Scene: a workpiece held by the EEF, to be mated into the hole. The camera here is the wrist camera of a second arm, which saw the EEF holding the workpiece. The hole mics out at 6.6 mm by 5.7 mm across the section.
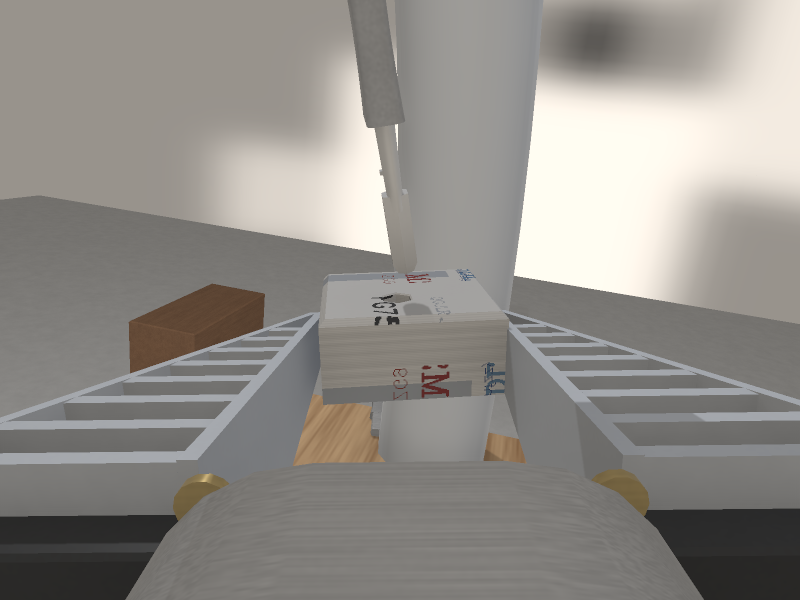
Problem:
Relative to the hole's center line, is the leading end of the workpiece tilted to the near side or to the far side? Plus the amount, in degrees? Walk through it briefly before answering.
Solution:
If it were straight, the workpiece would be seen about 74° from end-on
It's seen about 64° from end-on
Its rear end leans 74 - 64 = 10° to the near side, so its leading end points to the far side
Answer: 10° to the far side

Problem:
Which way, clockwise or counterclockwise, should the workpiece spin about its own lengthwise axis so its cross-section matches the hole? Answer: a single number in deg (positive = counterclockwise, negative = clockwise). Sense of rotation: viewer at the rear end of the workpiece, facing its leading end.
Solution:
0

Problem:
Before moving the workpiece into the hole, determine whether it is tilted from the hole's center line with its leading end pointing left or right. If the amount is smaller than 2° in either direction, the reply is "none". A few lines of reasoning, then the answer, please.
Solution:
Leading end at (405,270)
30 mm back along its center line: (384,123)
If it were straight, that would be at (404,118)
The difference has a component of 20.2 px left
At about 5.37 px/mm, that's 20.2 / 5.37 = 3.8 mm
Its rear end leans asin(3.8 / 30) = 7° that way, so its leading end points right
Answer: right
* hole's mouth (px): (397,297)
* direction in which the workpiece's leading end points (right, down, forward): [0.14, 0.86, 0.48]

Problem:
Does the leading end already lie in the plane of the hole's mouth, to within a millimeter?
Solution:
no
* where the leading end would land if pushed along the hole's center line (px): (406,297)
